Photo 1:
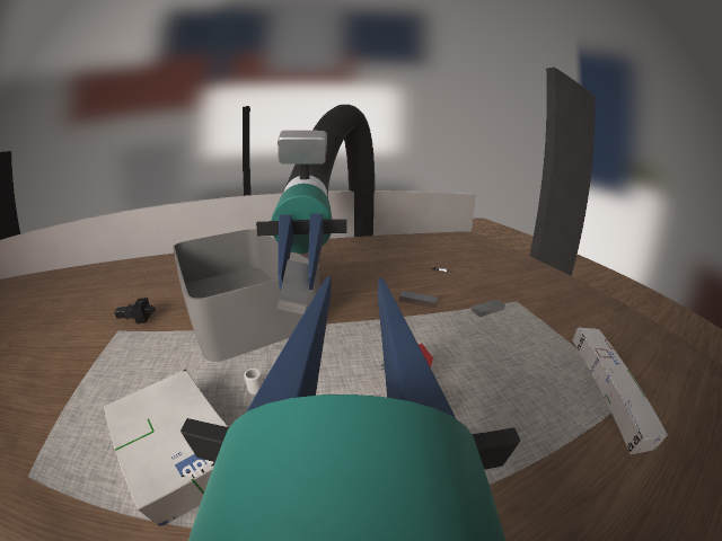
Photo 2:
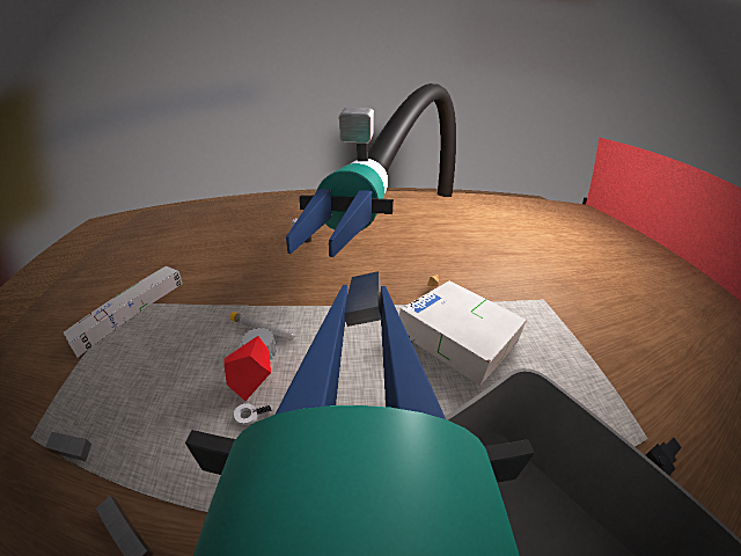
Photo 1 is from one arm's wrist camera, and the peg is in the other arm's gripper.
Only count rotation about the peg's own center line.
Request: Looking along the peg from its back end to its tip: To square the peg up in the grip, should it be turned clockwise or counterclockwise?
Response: clockwise
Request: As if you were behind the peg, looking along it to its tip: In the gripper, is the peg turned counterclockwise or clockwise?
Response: counterclockwise
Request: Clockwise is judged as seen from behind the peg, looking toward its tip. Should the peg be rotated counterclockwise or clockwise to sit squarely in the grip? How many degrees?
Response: 15.8° clockwise
